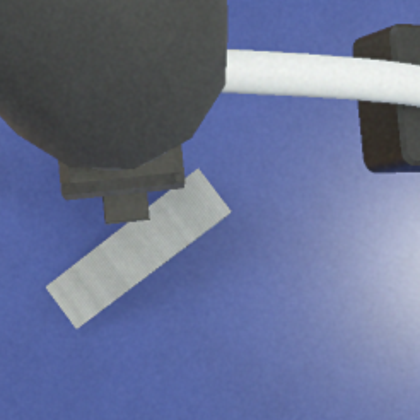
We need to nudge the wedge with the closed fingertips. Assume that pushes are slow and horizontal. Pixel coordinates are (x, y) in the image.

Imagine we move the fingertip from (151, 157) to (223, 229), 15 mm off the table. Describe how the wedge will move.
It slides, and turns clockwise by about 40° (seen from above).
